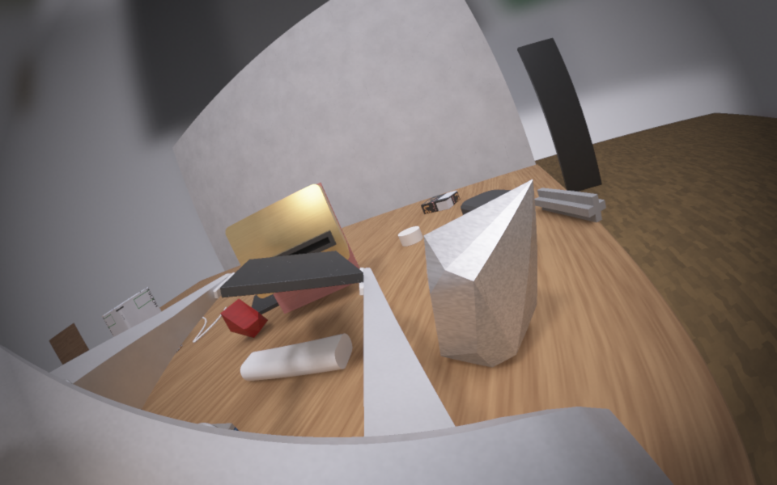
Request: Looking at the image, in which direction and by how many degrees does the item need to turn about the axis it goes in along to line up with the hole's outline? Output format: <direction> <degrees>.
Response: counterclockwise 21
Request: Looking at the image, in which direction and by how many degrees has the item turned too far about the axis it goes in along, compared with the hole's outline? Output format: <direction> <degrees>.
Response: clockwise 21
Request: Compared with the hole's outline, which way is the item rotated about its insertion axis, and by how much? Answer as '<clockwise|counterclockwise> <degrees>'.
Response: clockwise 21
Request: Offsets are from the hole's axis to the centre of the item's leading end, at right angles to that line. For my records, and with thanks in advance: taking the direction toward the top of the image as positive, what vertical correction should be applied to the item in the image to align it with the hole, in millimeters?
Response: -2.9 mm
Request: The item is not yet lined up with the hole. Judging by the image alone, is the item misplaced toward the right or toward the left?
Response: Toward the right
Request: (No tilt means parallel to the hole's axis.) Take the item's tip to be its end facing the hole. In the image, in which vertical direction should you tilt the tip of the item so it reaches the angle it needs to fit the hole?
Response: Up
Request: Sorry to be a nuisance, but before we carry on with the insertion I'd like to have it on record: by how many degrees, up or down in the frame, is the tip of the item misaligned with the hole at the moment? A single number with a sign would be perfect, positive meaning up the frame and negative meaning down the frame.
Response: -6°
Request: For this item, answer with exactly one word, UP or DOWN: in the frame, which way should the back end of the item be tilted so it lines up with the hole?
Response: DOWN
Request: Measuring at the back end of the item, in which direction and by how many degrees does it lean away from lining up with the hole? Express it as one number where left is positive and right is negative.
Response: -8°
